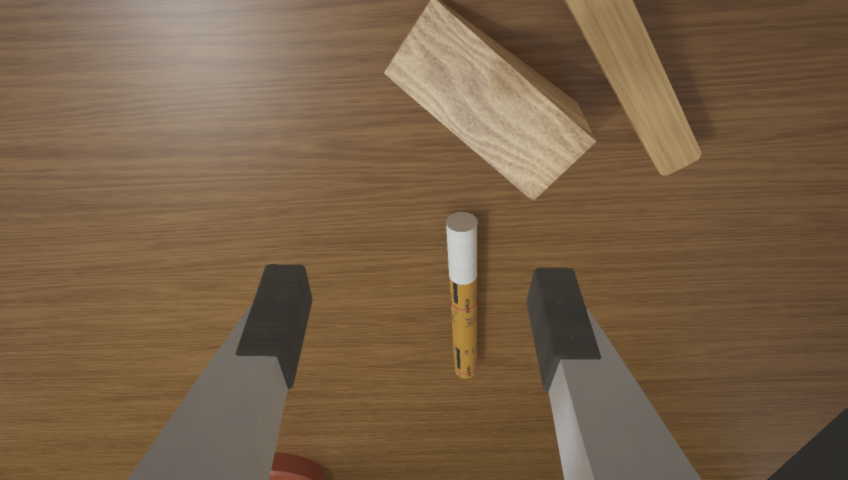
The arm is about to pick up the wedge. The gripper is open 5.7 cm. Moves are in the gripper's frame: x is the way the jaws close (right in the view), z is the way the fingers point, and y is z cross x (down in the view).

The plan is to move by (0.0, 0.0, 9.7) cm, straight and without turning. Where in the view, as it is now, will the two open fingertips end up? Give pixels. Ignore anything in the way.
(352, 105) and (491, 107)

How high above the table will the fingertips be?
1.7 cm

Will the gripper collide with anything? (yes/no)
yes

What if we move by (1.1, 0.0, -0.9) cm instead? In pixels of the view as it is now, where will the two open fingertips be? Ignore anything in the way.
(349, 311) and (581, 314)

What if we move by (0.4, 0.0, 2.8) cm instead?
(341, 214) and (529, 216)

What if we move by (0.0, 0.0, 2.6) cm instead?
(325, 219) and (515, 221)

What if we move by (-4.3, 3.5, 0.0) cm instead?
(185, 357) and (371, 359)

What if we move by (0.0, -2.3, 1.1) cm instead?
(304, 186) and (537, 189)

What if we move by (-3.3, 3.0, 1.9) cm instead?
(234, 300) and (407, 302)

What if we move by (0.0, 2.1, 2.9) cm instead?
(334, 261) and (505, 263)
